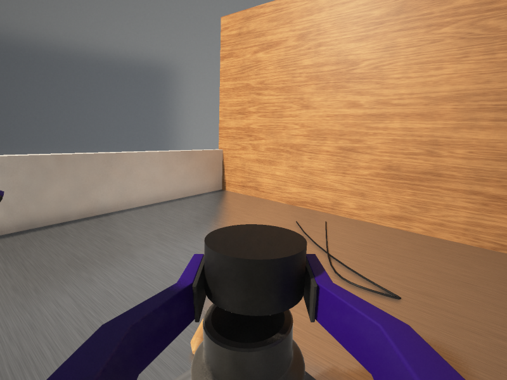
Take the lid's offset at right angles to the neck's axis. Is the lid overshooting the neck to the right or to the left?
right
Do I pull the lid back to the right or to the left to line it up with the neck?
left
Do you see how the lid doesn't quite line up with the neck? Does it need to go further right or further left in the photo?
It needs to go further left.
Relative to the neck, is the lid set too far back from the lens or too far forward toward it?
Too far back from the lens, 1.4 mm.
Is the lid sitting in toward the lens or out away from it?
out
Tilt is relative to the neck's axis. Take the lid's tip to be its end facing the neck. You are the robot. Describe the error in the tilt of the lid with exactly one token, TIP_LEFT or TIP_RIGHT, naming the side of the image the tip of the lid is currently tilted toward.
TIP_LEFT
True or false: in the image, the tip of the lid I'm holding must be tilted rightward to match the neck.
True
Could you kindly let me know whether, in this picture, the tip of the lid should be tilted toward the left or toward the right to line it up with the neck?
The tip should be tilted toward the right.
